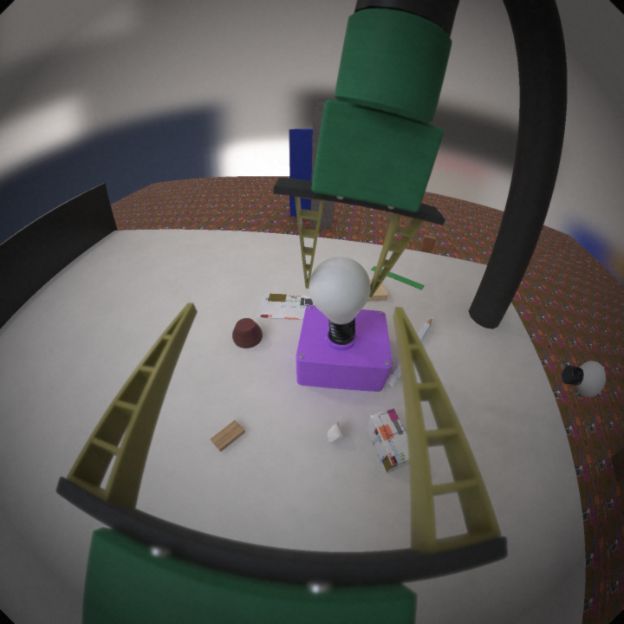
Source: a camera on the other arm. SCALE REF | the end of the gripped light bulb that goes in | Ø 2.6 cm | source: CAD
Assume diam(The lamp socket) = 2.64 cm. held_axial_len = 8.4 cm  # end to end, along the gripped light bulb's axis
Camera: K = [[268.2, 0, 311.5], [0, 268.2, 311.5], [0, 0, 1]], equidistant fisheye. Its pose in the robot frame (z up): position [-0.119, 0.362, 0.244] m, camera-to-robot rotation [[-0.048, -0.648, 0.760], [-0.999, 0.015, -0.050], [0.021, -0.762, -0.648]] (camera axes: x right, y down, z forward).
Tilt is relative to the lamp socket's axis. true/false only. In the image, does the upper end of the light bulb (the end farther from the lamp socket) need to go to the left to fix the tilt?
false

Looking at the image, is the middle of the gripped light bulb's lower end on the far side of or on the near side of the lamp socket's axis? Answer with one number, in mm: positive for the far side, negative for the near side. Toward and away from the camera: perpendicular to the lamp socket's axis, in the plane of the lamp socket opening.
0.2

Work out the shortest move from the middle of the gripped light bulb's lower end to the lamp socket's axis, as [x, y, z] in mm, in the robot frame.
[0.1, 1.4, 0.0]

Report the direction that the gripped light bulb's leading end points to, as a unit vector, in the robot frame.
[0.02, -0.14, -0.99]

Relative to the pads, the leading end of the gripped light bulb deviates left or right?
right

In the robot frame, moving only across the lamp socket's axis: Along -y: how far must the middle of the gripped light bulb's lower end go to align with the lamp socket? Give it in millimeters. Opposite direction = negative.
-1.4

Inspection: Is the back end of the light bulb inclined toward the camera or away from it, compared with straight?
The back end is inclined 3° toward the camera.

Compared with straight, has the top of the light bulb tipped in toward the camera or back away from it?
It has tipped 3 degrees in toward the camera.
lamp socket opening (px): [341, 335]
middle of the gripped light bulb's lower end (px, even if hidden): [342, 333]
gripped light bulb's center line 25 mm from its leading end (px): [341, 315]
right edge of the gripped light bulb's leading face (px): [354, 333]
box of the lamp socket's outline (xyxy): [328, 326, 353, 345]
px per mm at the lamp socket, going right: 1.0
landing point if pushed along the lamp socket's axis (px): [342, 335]
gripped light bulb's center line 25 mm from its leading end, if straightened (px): [345, 314]
